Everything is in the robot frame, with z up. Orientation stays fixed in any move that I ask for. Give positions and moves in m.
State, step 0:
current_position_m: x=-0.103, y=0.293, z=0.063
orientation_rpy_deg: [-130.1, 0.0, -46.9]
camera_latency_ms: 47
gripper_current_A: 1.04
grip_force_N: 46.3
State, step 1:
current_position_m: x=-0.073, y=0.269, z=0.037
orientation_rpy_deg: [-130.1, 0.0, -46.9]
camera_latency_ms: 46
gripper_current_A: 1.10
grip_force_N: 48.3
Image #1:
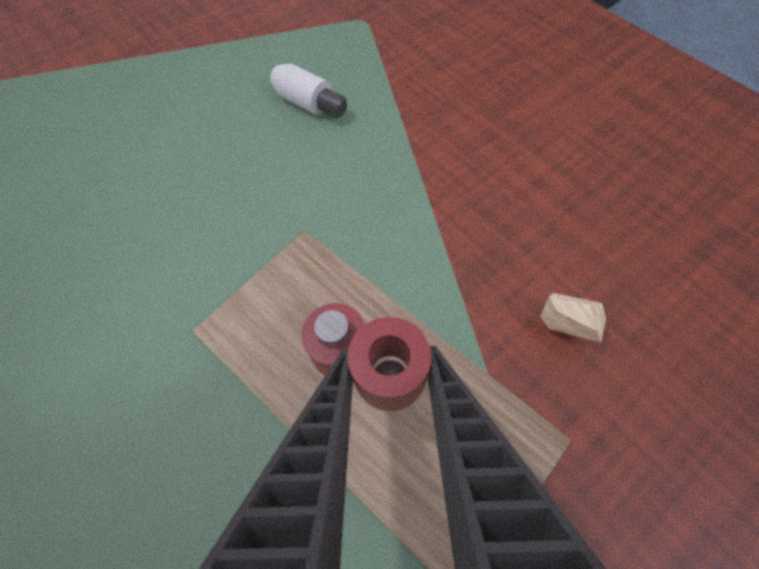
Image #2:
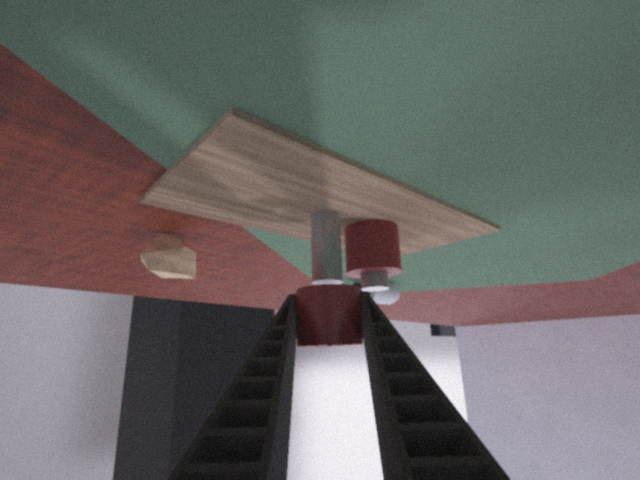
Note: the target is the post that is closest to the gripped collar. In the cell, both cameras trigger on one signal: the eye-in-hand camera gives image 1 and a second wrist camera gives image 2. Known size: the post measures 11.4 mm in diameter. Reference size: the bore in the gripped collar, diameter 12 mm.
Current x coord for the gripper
-0.073
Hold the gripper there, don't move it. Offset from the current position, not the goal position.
x=0.000, y=0.000, z=0.000
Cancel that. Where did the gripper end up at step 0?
x=-0.103, y=0.293, z=0.063
